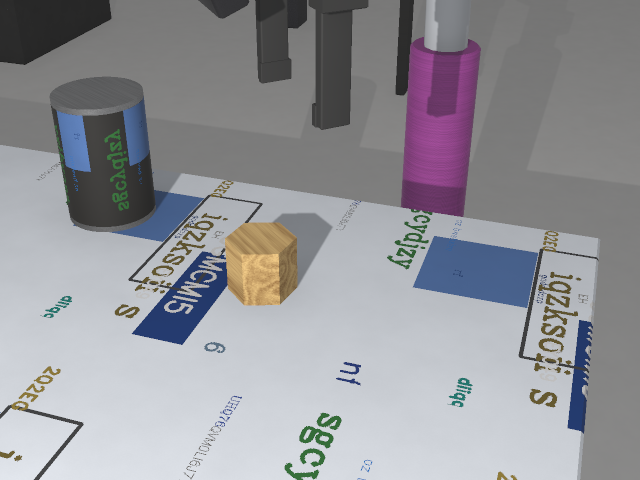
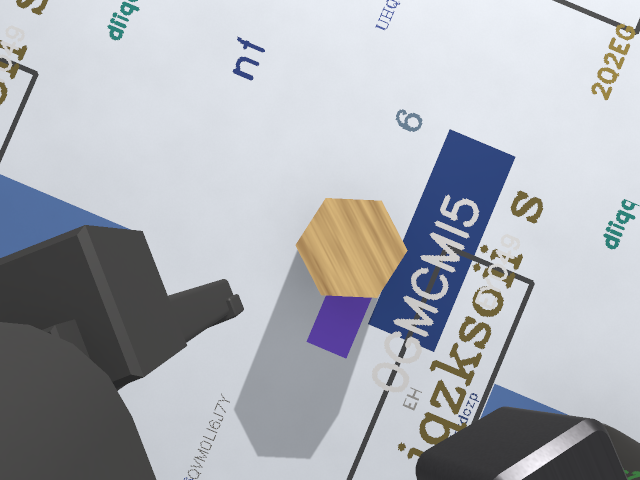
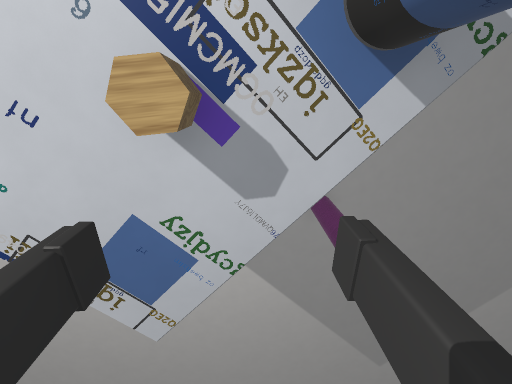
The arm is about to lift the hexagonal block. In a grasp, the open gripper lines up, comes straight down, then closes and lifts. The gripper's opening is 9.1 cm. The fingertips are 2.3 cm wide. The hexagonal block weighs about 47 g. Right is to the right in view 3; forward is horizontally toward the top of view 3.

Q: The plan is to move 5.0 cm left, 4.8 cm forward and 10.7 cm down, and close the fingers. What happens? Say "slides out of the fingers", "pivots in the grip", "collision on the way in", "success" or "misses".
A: success
